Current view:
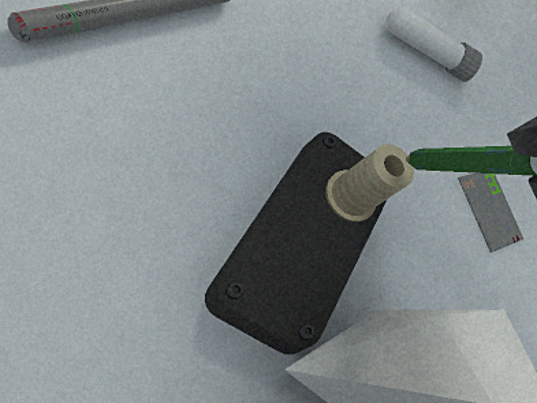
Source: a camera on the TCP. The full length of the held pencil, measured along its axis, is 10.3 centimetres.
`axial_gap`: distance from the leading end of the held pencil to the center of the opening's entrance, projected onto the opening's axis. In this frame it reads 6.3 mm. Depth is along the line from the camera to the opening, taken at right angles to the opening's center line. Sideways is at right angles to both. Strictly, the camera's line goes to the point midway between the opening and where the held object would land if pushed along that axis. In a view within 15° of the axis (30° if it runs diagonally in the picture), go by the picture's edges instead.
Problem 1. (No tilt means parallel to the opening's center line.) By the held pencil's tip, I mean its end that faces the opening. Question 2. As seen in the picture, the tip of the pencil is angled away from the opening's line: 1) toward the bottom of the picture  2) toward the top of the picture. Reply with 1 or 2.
2
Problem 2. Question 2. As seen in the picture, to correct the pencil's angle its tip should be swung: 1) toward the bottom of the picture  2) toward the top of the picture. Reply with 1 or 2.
1
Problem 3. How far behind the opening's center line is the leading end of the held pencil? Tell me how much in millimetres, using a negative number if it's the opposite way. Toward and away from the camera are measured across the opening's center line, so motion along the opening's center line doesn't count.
+0.2
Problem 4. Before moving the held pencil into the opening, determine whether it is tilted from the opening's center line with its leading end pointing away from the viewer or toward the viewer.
away
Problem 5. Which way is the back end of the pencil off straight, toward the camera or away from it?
Toward the camera, by 29°.
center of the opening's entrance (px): (394, 165)
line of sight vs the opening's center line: 44 deg
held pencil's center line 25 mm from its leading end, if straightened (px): (448, 128)
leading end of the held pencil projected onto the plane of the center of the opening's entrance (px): (395, 166)
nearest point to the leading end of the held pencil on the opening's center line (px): (404, 158)
